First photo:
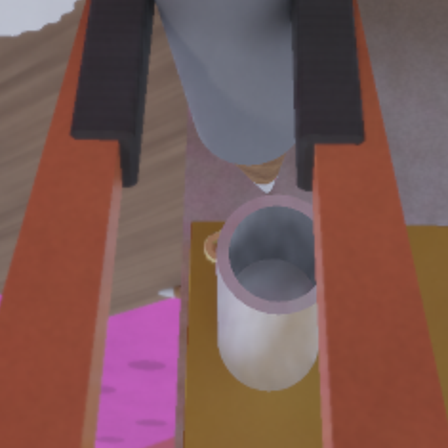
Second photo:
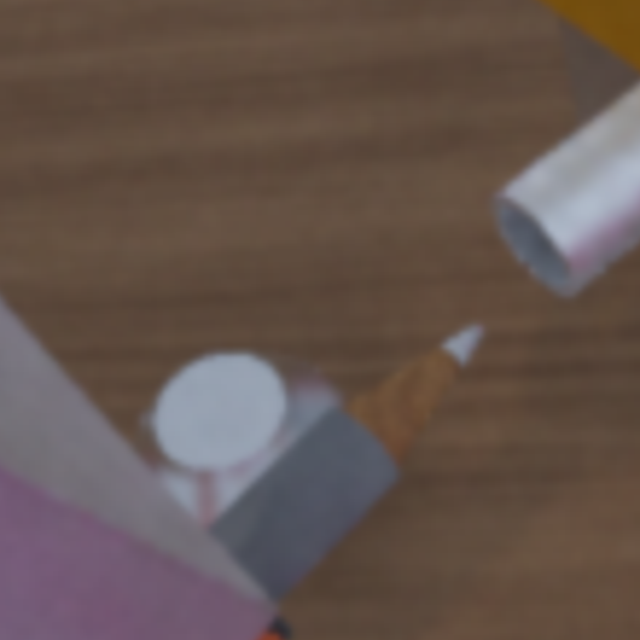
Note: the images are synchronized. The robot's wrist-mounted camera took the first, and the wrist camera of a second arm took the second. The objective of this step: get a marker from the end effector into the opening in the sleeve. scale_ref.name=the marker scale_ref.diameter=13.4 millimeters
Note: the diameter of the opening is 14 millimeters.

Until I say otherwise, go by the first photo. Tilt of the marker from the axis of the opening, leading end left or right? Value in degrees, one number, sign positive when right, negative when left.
6
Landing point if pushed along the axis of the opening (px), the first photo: (264, 221)
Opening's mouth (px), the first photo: (278, 252)

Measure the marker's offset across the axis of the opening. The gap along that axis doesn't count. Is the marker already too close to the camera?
No

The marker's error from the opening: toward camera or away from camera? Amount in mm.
Away from camera, 4.5 mm.
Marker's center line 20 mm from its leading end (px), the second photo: (380, 426)
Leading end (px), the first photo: (266, 187)
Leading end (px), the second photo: (479, 328)
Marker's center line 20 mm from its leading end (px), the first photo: (252, 124)
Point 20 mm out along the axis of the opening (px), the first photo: (283, 200)
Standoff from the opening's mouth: 12.7 mm
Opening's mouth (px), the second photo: (533, 246)
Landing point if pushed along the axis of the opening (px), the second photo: (547, 273)

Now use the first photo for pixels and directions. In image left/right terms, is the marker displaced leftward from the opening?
Yes

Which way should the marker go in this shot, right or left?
It should go right.
